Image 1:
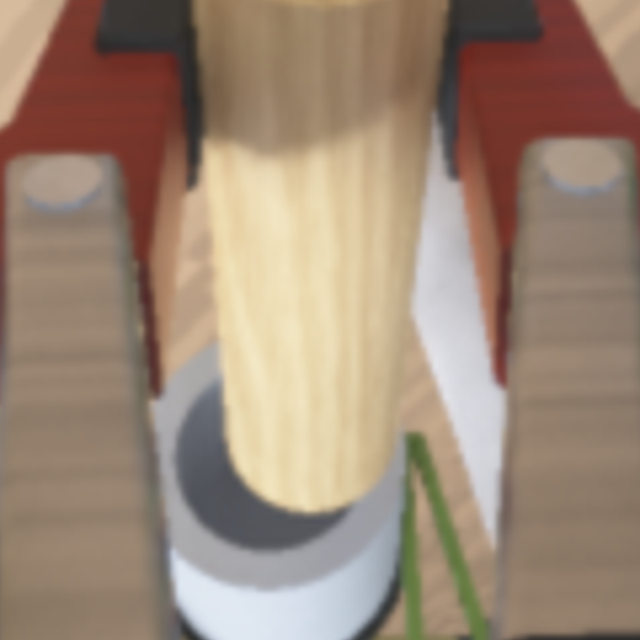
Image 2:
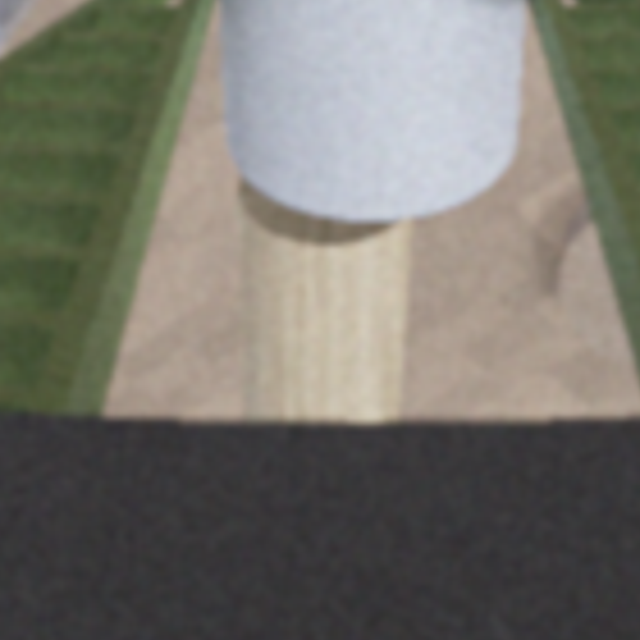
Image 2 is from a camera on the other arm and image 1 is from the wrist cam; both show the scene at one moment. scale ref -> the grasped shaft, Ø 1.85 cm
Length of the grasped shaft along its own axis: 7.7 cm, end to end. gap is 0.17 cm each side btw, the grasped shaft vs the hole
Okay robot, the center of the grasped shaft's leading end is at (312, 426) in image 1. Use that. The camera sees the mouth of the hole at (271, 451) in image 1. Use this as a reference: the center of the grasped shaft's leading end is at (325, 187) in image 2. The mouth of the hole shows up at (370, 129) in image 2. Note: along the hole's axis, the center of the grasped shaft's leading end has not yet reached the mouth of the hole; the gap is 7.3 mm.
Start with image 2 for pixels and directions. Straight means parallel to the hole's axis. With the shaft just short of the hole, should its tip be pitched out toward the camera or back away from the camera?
Back away from the camera

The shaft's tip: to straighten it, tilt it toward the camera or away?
Away, by 3°.

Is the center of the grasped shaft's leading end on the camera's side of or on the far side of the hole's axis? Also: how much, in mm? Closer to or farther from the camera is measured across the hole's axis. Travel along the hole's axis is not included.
0 mm

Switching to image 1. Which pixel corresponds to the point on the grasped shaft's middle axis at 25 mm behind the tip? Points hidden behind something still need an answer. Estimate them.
(315, 305)

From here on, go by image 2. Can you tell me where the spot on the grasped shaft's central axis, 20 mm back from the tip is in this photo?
(322, 321)

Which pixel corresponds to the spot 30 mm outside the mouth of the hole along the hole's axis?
(369, 342)

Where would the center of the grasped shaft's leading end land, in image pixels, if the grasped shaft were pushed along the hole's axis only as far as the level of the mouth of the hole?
(324, 131)

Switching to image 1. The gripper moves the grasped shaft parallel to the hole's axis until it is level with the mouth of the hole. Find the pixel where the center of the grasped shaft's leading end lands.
(314, 453)

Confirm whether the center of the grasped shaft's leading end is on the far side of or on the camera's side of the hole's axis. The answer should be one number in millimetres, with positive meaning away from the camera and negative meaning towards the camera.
-1

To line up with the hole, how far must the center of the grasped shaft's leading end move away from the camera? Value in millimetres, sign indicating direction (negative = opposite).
+1
